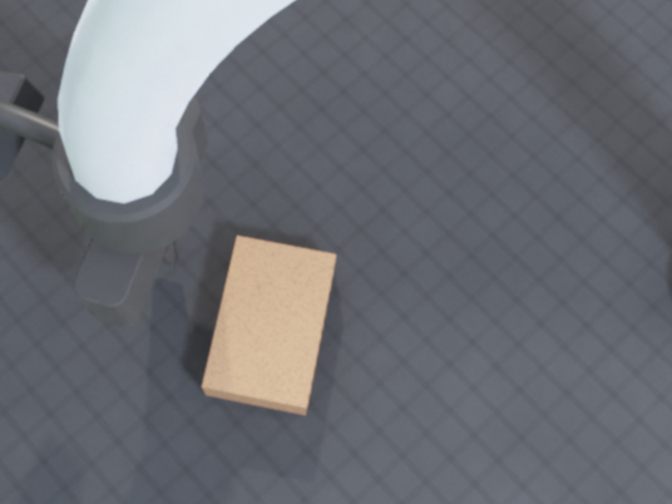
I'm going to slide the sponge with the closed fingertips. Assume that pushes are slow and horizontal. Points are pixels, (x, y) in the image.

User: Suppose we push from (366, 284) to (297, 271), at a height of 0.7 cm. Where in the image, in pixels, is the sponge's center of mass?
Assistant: (271, 324)

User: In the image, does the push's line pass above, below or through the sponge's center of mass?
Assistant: Above it

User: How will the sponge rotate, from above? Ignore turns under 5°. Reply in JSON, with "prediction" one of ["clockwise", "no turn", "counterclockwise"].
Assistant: {"prediction": "counterclockwise"}
